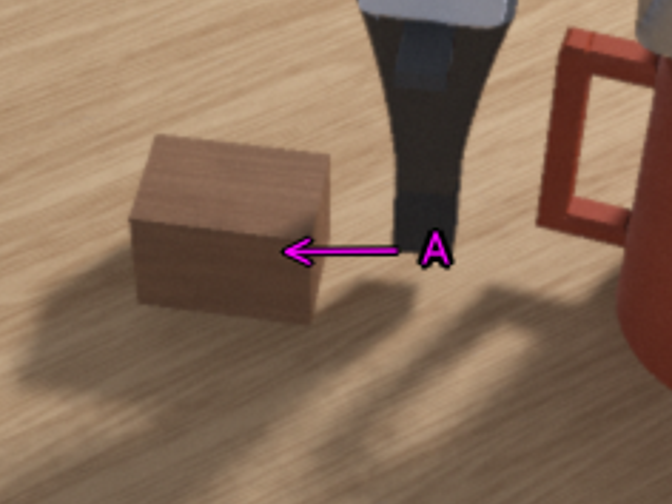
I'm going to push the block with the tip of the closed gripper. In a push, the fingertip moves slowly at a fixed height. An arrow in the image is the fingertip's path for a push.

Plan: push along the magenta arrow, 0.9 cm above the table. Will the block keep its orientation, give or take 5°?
Yes.
